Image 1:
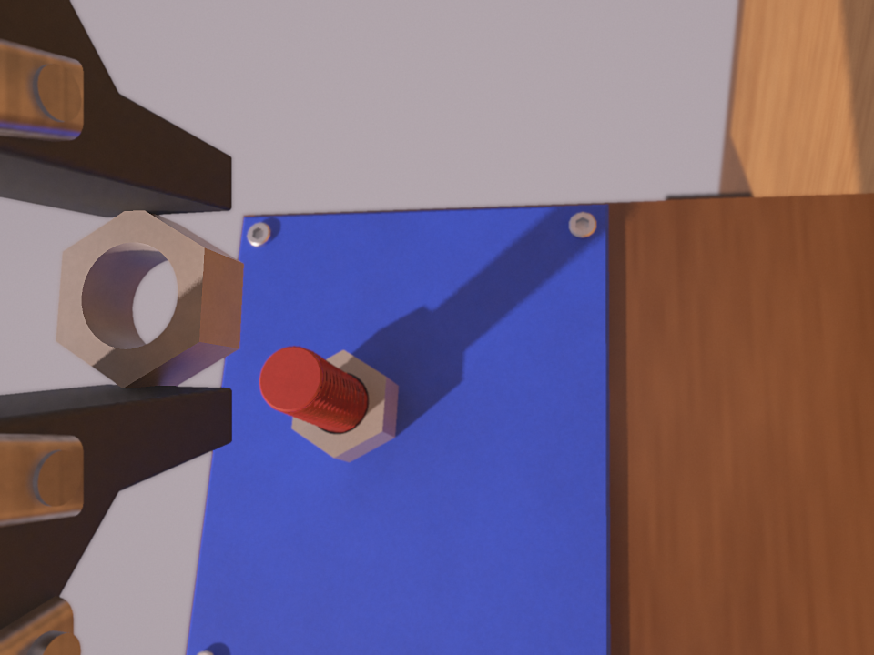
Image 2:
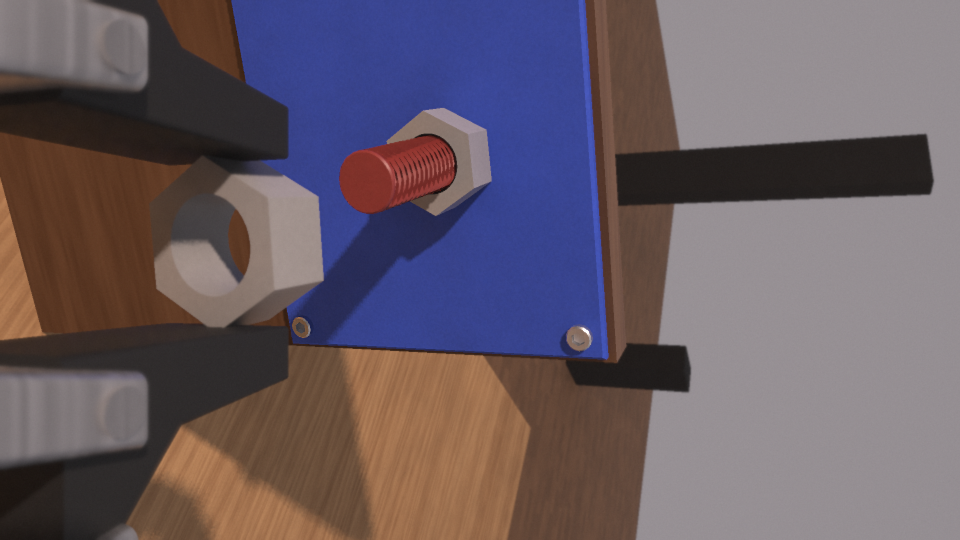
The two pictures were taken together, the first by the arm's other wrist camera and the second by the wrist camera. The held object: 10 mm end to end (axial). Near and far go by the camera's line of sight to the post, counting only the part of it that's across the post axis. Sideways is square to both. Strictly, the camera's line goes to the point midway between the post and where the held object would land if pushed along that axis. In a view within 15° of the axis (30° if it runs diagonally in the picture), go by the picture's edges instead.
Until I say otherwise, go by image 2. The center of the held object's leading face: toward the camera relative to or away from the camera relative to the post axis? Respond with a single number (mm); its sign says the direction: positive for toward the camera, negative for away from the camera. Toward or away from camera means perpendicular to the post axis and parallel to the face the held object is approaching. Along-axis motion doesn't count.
2.4
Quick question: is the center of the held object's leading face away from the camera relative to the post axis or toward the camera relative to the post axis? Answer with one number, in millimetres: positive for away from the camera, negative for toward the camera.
-2.4
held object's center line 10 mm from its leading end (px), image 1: (129, 295)
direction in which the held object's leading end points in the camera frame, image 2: [0.39, -0.11, 0.91]
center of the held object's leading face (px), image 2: (264, 239)
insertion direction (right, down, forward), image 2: [0.38, -0.26, 0.88]
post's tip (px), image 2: (365, 182)
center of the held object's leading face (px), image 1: (176, 306)
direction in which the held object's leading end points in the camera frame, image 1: [0.22, 0.11, 0.97]
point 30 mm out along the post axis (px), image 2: (252, 215)
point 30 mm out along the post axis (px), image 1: (202, 333)
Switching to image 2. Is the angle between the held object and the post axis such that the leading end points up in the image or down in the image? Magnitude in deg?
down, 9°
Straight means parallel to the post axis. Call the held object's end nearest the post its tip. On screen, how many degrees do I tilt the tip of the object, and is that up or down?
9°, up
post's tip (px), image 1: (290, 378)
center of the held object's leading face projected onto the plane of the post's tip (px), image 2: (382, 199)
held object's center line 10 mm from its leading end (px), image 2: (210, 245)
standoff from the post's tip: 32.0 mm
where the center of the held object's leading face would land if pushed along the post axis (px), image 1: (275, 360)
